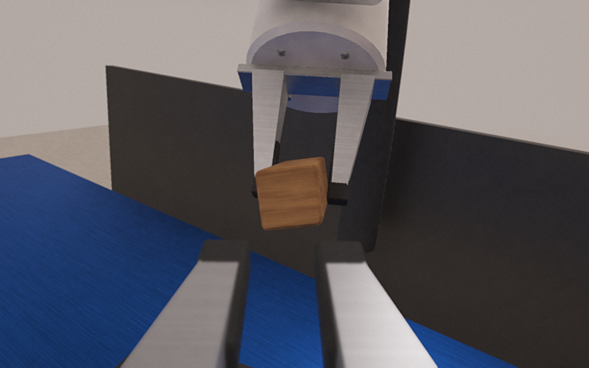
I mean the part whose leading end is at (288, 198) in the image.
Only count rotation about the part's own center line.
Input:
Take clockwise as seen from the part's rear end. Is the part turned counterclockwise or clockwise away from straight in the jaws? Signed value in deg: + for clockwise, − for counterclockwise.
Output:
12

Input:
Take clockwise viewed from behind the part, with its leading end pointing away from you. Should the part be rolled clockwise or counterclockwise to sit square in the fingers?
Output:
counterclockwise

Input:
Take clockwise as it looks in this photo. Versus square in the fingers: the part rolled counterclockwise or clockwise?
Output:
counterclockwise

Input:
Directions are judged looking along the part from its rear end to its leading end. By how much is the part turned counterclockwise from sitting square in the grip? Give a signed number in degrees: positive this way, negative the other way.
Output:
-12
